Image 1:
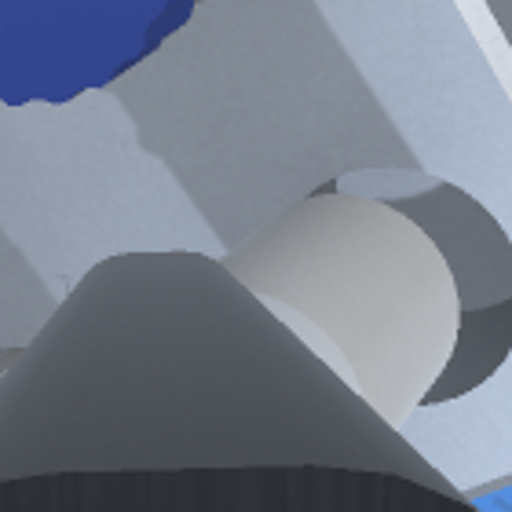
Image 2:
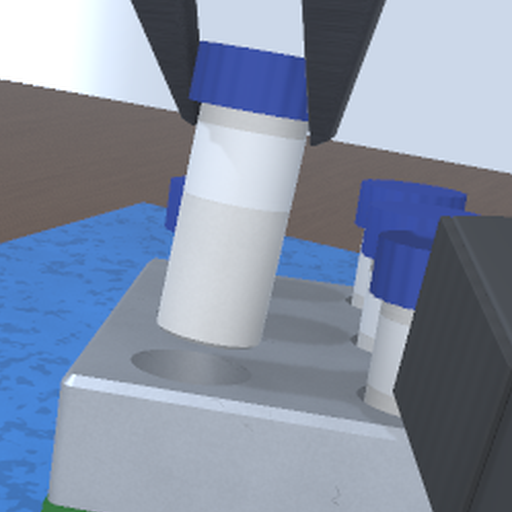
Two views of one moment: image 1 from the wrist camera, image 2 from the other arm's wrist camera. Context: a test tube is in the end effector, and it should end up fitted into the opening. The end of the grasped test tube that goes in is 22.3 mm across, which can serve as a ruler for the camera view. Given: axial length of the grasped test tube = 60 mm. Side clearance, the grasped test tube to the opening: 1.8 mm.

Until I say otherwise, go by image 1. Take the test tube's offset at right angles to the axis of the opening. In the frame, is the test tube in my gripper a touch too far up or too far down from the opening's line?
up
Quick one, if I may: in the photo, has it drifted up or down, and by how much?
Up, 0.9 mm
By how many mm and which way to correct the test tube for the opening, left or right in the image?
3.0 mm right
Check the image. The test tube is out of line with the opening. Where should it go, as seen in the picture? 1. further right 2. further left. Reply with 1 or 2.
1
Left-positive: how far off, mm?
3.0 mm
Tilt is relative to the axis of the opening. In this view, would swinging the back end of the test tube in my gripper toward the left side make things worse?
Yes
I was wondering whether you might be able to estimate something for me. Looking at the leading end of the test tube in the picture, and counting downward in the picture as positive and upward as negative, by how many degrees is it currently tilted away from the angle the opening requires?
+2.0°
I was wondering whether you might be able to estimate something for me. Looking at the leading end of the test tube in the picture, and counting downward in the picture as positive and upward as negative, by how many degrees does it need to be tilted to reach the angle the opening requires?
-2.0°
